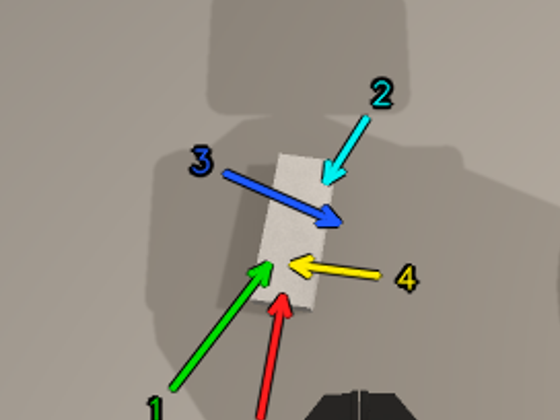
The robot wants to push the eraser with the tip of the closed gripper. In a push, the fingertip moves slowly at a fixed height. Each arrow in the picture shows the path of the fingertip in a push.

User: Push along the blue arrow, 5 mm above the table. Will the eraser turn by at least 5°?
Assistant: Yes.
